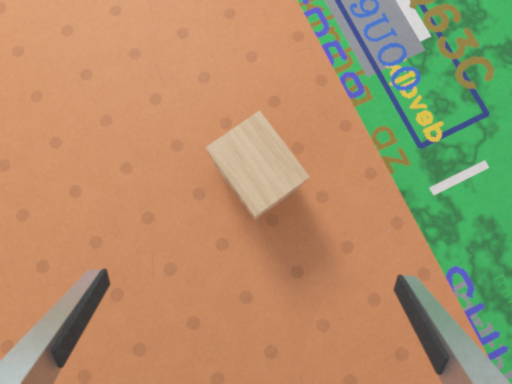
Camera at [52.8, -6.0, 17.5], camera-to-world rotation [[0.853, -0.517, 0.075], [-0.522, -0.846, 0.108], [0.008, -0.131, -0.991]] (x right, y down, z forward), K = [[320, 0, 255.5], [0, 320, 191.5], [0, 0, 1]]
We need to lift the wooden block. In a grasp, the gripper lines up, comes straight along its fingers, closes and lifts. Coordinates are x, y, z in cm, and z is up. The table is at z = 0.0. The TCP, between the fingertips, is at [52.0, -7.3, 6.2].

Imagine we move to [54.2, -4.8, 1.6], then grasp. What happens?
It slips out as the fingers close.

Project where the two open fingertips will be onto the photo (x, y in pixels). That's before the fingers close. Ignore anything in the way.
[165, 196] and [361, 200]

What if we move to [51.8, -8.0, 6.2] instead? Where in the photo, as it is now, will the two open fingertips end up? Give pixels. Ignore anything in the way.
[112, 299] and [400, 304]

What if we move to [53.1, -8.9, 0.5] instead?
[191, 277] and [381, 281]

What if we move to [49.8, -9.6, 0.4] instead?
[143, 323] and [334, 327]

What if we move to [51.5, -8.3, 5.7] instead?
[116, 306] and [391, 312]
